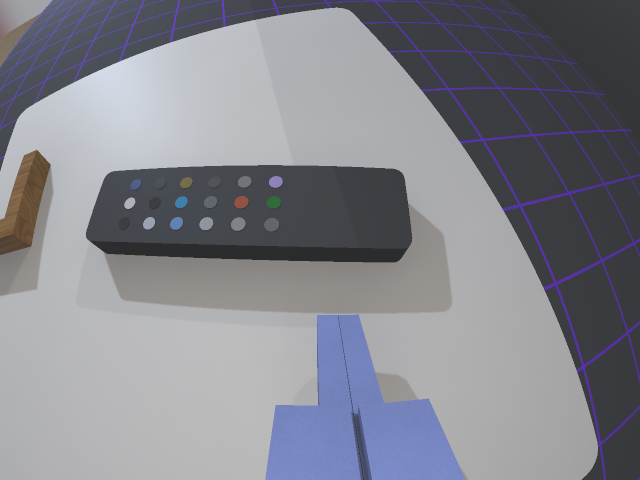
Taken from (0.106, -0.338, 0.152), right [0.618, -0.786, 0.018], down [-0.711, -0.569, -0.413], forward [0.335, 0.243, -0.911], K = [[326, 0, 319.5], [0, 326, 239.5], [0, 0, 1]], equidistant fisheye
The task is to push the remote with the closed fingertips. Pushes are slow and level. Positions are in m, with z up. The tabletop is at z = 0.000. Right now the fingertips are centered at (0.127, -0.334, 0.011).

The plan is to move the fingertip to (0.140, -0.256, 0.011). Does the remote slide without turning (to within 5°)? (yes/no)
yes
